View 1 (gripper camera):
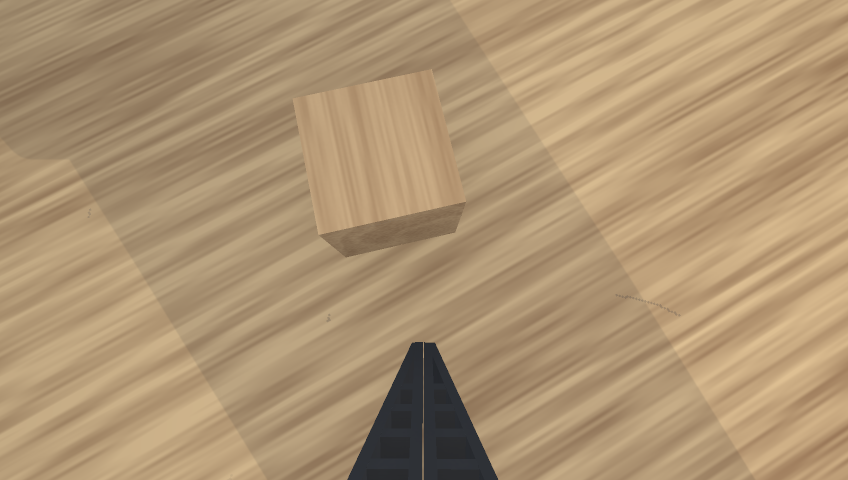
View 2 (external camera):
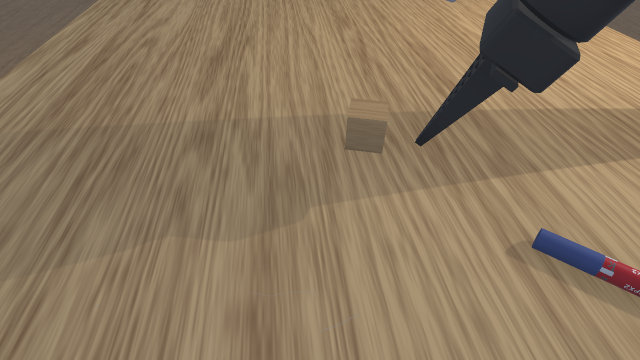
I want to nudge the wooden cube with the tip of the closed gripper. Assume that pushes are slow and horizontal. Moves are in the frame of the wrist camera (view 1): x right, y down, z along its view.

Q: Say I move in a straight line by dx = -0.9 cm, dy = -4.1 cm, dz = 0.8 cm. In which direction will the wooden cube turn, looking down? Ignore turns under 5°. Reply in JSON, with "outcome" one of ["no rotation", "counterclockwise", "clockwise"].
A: {"outcome": "no rotation"}
